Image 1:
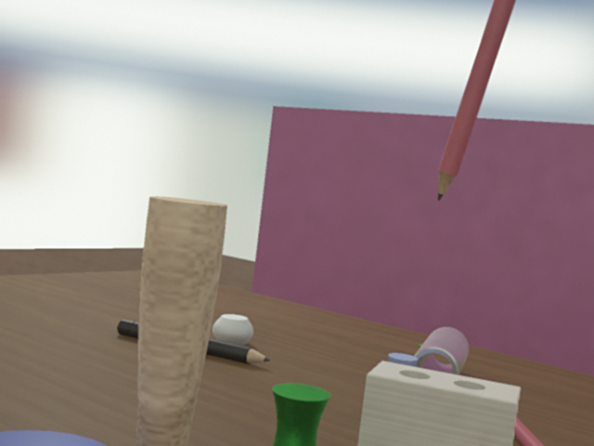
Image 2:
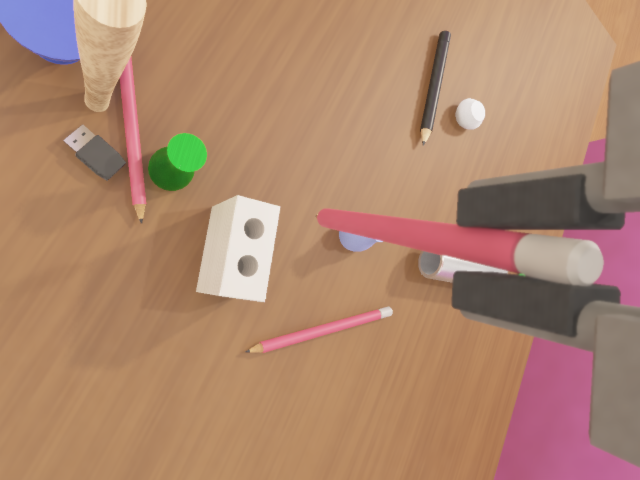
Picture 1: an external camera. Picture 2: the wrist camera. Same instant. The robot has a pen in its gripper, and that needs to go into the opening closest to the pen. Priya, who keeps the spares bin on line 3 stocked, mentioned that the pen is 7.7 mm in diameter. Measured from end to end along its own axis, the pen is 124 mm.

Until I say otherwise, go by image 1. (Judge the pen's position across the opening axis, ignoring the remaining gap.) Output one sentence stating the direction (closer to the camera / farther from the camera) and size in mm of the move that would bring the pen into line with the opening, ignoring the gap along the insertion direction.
Move it 1.3 mm closer to the camera.

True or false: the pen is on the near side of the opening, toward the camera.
False

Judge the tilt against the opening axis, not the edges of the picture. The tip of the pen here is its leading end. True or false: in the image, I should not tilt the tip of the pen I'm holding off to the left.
True

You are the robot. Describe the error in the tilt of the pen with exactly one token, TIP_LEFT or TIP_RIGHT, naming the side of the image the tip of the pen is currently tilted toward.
TIP_LEFT

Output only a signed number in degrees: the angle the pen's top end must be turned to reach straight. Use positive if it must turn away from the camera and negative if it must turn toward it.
9

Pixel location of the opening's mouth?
(414, 374)

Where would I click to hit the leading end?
(438, 200)

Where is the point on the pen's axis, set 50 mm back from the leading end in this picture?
(480, 74)

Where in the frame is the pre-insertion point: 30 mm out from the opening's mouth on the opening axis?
(424, 299)

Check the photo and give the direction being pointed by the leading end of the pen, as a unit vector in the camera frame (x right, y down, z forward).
[-0.27, 0.93, 0.24]

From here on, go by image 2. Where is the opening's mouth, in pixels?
(254, 228)

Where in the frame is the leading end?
(316, 216)

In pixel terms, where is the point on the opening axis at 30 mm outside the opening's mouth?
(276, 223)

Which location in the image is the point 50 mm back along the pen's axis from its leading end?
(370, 225)

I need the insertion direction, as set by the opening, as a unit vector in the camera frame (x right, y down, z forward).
[-0.50, 0.06, 0.86]

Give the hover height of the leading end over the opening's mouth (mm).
68.8 mm

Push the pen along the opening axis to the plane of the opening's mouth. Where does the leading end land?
(256, 229)

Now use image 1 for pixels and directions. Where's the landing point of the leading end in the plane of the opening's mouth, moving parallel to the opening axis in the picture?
(415, 374)

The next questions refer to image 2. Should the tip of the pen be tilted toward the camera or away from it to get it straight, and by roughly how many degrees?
Toward the camera, 11°

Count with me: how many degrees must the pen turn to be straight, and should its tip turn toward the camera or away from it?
11 degrees, toward the camera.
